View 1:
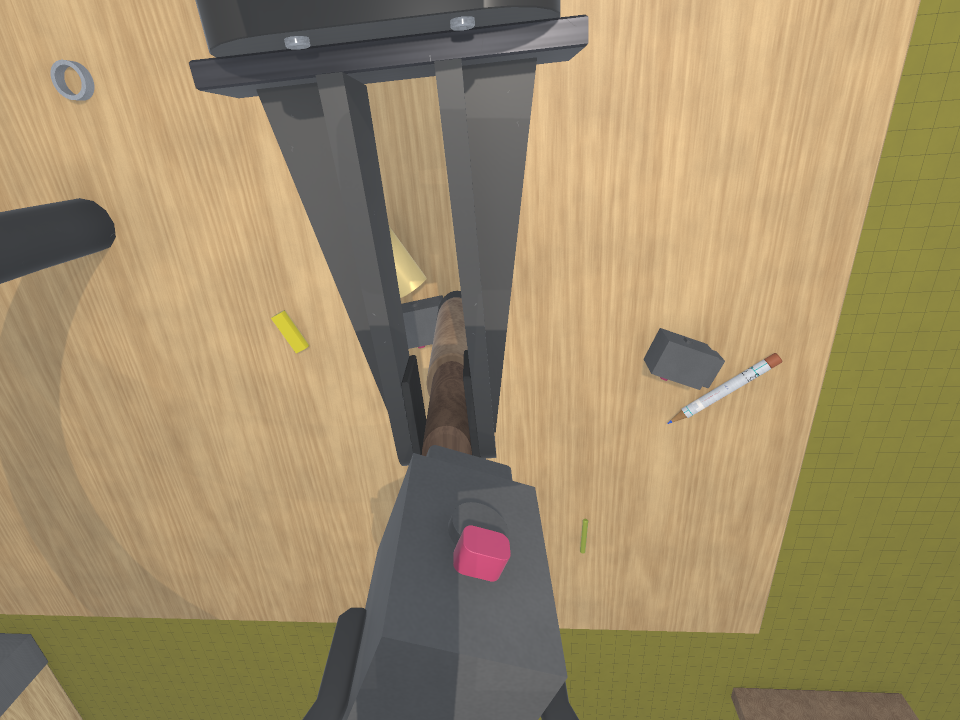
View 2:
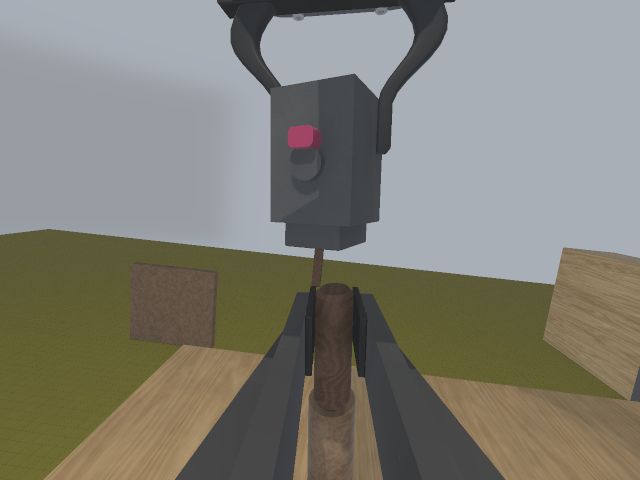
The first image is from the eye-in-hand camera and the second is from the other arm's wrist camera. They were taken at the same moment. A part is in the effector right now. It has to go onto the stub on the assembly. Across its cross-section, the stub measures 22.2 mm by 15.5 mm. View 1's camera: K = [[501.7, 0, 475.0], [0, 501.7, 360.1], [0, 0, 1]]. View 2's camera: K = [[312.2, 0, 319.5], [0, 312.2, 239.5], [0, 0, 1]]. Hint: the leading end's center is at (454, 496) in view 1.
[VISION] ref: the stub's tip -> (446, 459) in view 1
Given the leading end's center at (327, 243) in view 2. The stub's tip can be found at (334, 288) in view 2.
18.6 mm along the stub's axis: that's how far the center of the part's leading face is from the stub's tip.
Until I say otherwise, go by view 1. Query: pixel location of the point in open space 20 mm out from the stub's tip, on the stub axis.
(443, 505)
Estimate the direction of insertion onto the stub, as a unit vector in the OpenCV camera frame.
[-0.01, -0.44, 0.90]
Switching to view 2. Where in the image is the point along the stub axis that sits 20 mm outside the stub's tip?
(336, 239)
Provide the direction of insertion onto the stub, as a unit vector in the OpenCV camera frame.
[-0.02, 0.99, 0.12]
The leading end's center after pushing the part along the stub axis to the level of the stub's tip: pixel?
(326, 289)
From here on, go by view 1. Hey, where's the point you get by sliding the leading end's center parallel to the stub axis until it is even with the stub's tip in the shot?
(456, 454)
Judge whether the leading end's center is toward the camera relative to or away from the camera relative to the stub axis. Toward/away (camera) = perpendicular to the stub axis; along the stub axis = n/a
toward
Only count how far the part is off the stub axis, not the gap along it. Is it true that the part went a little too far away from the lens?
No
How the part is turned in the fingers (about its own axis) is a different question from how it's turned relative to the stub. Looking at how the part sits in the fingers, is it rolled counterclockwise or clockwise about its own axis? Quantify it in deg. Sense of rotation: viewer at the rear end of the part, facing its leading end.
clockwise, 18°
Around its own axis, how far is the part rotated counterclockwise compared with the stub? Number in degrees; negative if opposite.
-18
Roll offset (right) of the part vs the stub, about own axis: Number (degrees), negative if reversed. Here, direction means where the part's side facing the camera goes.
+18
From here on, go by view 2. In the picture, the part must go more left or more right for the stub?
More right
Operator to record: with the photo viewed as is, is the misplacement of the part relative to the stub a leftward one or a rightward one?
Leftward
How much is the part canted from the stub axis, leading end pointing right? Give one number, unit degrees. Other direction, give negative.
0
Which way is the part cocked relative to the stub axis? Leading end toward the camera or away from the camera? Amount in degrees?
0°
